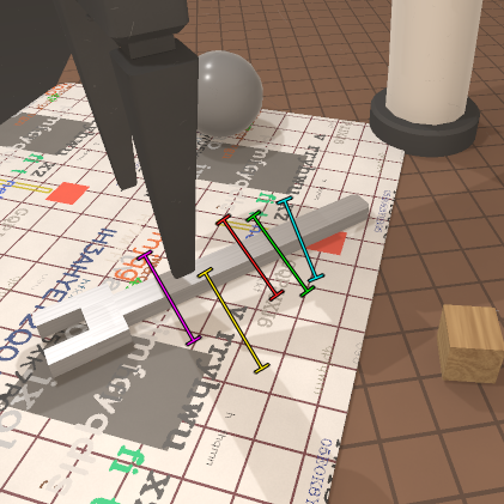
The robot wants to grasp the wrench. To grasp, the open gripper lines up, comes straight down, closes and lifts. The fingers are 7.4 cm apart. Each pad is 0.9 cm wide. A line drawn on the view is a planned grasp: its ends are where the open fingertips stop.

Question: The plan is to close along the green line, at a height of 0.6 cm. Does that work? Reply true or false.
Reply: true
